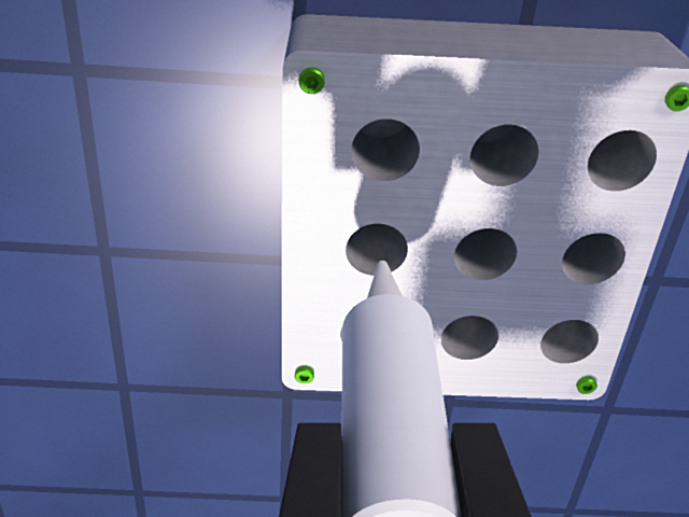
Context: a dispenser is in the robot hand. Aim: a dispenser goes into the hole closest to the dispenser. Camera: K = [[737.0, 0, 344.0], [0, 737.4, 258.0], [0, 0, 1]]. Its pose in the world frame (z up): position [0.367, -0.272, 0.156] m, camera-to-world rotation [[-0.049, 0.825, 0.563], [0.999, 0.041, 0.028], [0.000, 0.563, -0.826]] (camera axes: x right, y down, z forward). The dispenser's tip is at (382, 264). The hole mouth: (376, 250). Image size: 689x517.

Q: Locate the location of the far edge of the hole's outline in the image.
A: (378, 275)

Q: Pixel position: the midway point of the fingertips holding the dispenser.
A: (395, 447)

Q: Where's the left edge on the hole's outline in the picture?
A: (345, 252)

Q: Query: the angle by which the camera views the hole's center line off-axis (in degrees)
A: 34

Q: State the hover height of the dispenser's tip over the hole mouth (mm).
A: 3.2

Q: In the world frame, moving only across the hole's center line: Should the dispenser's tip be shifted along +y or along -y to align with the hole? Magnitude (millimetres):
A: 1.2 mm -y

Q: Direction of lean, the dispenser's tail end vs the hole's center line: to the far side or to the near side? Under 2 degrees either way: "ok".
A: ok

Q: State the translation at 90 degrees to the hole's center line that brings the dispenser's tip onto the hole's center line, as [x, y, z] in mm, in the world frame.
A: [-1.5, -1.2, 0.0]

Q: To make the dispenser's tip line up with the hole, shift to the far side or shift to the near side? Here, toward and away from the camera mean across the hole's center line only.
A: Near side

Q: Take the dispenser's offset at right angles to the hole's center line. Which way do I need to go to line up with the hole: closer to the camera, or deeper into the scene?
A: Closer to the camera.
